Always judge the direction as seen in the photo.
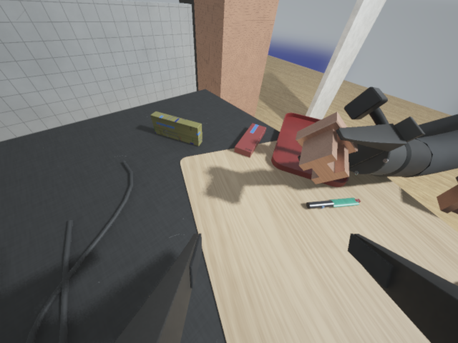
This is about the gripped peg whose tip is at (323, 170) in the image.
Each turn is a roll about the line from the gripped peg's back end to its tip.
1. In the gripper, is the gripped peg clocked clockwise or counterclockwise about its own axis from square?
Clockwise
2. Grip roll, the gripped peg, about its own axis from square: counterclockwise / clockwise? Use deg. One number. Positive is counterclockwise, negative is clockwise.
-15
